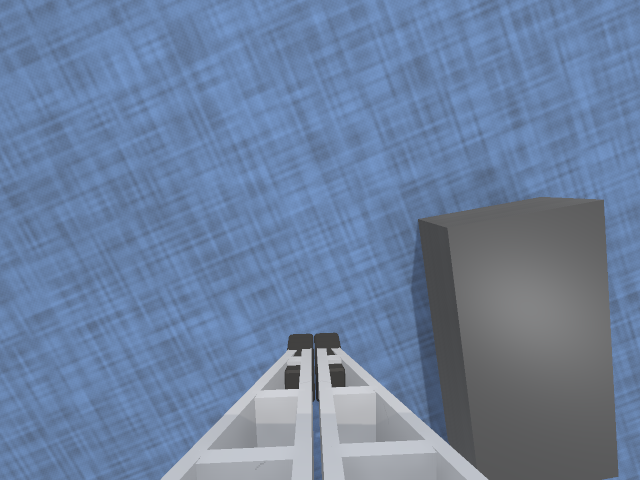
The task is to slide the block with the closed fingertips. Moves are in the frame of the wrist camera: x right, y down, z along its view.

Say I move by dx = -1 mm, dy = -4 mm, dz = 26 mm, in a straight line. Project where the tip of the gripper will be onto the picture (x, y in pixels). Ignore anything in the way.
[313, 314]

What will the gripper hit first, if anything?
The table

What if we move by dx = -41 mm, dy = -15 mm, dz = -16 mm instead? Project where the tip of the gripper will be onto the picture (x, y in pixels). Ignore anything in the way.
[145, 307]

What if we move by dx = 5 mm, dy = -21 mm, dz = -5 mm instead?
[331, 274]

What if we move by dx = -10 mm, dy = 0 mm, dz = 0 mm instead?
[278, 346]
